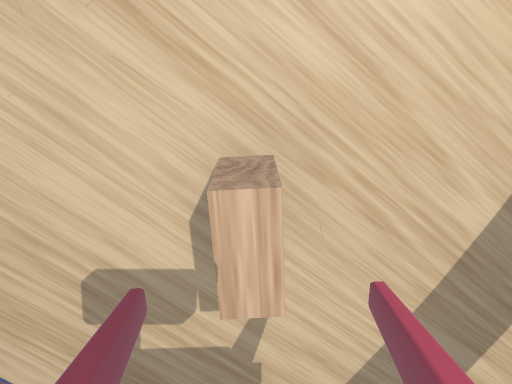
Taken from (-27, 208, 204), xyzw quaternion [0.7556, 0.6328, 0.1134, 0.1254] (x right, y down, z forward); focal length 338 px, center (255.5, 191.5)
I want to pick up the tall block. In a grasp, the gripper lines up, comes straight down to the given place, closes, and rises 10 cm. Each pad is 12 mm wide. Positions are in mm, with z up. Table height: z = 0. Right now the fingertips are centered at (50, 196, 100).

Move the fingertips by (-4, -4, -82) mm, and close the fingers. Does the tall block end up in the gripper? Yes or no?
Yes
